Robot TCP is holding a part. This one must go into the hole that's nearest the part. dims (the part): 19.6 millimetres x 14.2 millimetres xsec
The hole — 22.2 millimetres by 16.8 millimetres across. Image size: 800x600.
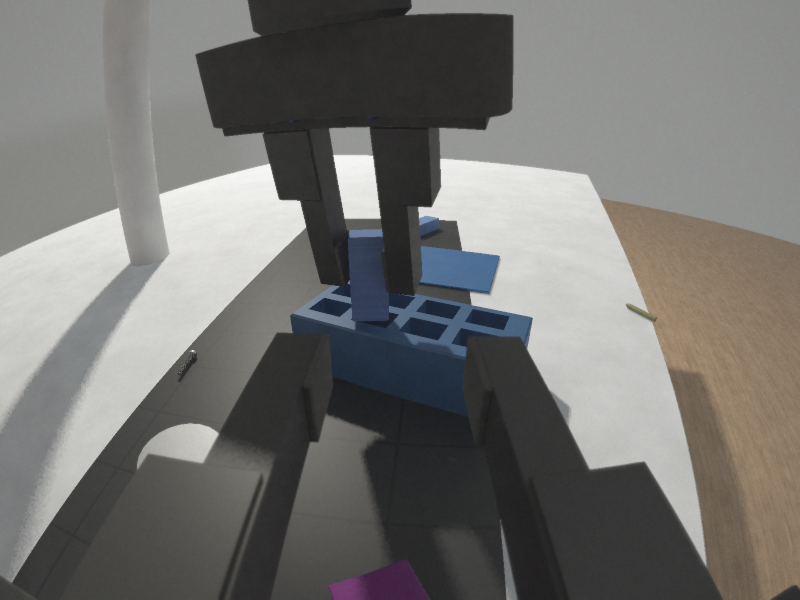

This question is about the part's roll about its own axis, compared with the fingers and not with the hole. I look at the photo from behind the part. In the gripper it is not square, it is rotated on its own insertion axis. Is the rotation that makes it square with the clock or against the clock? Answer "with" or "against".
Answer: with
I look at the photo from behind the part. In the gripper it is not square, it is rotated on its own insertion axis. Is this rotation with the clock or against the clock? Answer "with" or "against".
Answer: against
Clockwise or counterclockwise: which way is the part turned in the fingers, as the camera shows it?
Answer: counterclockwise
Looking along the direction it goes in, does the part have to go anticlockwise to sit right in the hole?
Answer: No
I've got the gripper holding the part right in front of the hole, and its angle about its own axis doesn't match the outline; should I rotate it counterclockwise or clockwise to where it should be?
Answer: Rotate it 28° clockwise.
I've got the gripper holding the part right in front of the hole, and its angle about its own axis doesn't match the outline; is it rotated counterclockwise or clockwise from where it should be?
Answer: It's rotated 28° counterclockwise from where it should be.
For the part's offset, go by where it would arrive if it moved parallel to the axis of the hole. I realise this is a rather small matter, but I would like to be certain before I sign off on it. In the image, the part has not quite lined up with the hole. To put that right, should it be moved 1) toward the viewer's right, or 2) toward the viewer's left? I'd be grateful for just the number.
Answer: 1
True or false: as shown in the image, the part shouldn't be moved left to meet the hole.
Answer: True
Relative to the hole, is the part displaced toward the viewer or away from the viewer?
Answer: Toward the viewer
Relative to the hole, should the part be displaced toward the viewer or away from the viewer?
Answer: Away from the viewer
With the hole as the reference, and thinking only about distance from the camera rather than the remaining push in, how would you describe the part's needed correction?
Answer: Further from the camera
